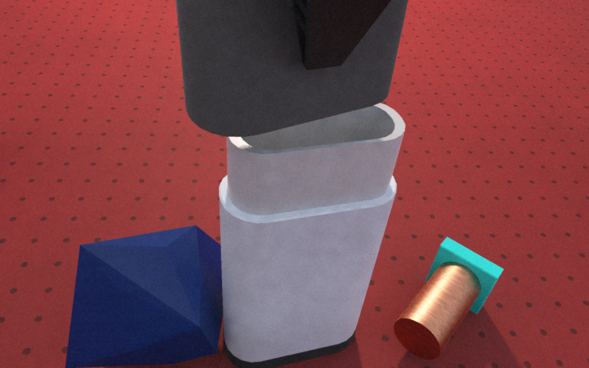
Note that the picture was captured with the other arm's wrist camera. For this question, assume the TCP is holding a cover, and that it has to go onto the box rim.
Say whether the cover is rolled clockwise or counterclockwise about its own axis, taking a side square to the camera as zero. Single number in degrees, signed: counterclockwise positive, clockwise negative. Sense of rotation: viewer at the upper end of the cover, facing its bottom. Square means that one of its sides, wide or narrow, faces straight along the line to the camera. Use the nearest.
31.4
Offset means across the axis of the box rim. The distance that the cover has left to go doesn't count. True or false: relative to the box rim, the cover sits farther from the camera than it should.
False
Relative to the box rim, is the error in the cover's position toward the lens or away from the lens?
Toward the lens
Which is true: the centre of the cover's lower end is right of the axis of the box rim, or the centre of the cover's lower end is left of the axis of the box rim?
left
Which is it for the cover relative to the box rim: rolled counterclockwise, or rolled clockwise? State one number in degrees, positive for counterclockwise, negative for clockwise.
13.4
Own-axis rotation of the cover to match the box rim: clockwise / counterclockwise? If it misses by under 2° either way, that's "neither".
clockwise
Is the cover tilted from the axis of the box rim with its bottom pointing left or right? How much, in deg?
right, 1.1°
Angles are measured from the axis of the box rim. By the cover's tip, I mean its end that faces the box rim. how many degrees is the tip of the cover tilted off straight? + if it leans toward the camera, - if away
+2.2°
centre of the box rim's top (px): [318, 124]
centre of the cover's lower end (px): [292, 96]
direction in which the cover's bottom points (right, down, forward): [-0.06, 0.77, 0.63]
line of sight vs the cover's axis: 61.2°
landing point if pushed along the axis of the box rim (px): [289, 129]
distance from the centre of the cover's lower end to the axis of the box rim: 9 mm
